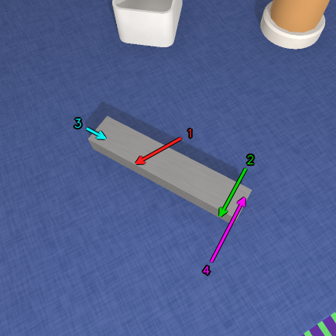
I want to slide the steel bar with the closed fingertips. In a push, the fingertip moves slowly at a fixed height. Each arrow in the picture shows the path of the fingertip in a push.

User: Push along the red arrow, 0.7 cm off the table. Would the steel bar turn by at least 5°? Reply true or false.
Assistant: true
